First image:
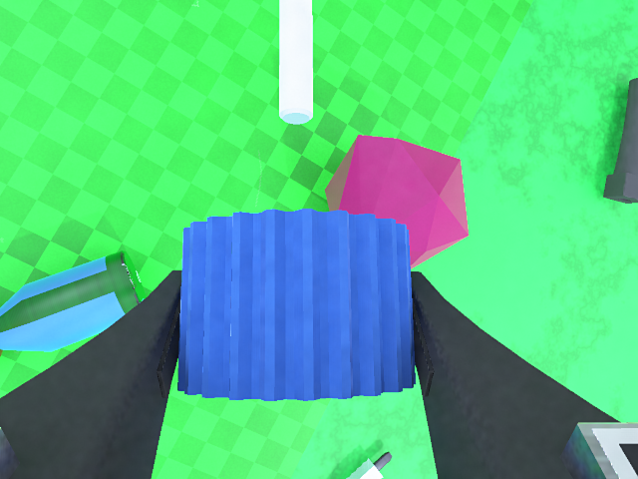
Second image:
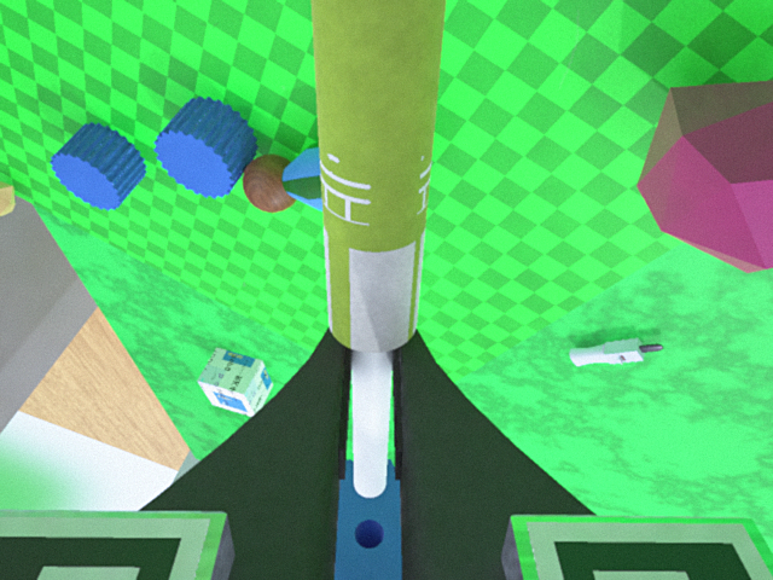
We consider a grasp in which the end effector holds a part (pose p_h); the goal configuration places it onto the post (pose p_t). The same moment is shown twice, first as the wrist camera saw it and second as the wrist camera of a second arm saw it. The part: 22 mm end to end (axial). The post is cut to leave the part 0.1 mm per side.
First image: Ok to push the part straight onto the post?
Yes. It's lined up and straight, so push it straight on.
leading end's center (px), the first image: [297, 234]
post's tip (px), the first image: [296, 118]
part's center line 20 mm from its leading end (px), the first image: [297, 367]
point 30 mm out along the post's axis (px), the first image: [296, 305]
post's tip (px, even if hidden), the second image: [369, 484]
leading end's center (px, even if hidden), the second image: [369, 533]
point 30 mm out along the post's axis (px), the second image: [368, 557]
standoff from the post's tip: 19.2 mm
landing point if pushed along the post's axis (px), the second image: [370, 484]
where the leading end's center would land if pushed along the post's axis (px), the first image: [296, 118]
